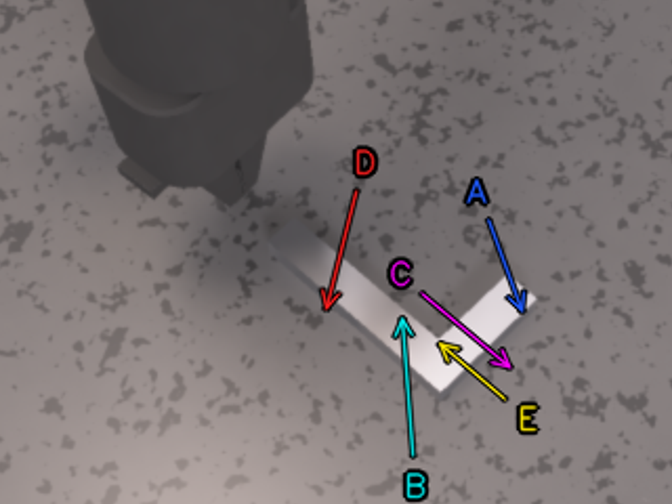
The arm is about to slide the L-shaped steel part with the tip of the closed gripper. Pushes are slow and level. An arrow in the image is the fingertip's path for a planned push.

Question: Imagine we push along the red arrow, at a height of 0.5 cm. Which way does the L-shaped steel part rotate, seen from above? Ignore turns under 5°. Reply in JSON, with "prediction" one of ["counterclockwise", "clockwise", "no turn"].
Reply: {"prediction": "counterclockwise"}
